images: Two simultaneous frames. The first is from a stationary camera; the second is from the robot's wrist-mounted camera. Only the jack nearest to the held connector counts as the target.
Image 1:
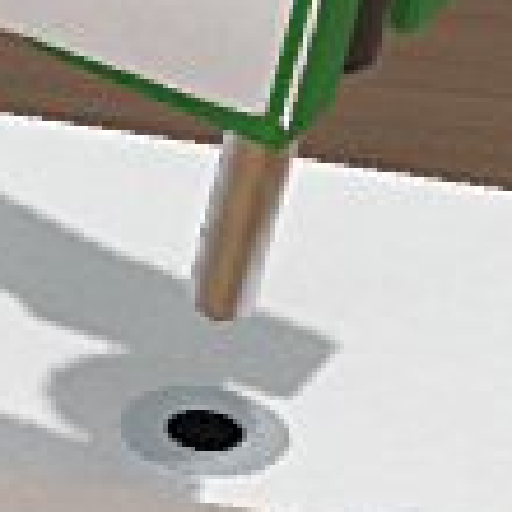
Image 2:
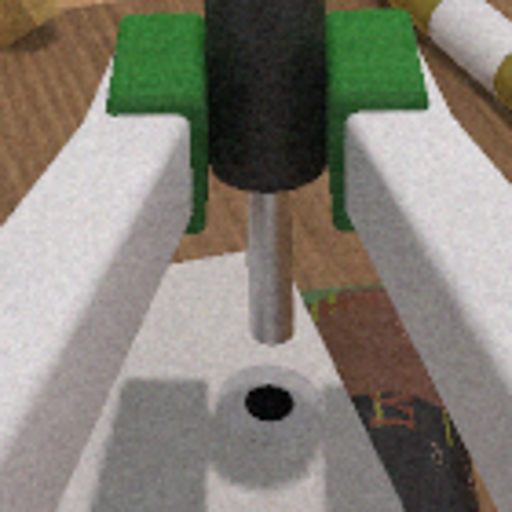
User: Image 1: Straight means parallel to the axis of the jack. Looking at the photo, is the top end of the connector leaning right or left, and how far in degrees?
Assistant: Right, 7°
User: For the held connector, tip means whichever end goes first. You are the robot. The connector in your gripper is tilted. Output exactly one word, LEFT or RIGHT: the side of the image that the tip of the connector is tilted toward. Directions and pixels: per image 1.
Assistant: LEFT
